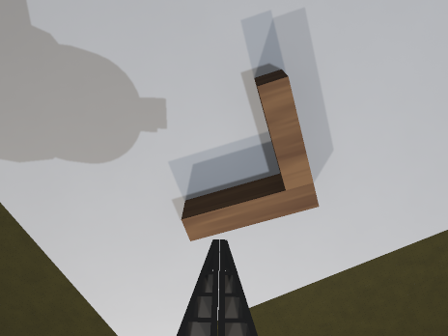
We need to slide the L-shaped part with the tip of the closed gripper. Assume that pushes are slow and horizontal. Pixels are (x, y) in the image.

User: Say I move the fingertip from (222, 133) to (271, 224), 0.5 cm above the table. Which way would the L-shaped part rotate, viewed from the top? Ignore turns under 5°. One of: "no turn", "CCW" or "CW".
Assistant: CCW
